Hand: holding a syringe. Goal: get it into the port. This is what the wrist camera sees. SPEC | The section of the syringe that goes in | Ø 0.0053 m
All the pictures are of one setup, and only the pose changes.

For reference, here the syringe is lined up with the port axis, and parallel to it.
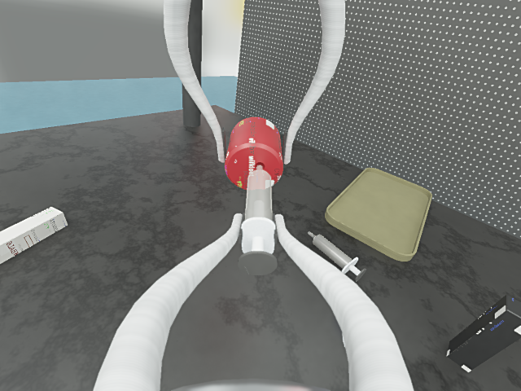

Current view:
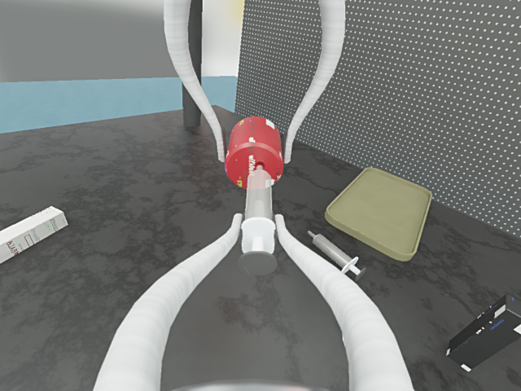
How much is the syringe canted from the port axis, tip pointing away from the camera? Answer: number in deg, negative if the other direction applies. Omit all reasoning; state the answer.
0
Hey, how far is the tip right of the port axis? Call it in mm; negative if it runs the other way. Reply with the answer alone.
0.0

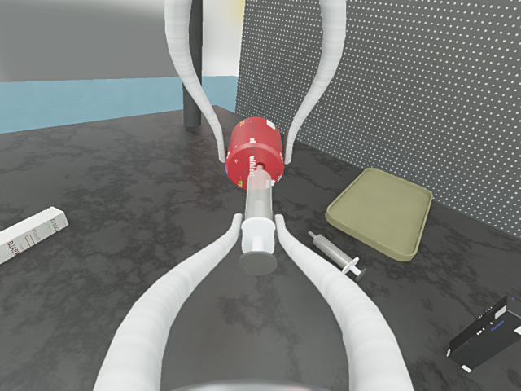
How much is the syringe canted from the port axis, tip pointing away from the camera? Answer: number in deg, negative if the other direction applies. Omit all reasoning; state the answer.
0
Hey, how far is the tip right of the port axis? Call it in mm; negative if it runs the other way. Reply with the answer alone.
-0.5
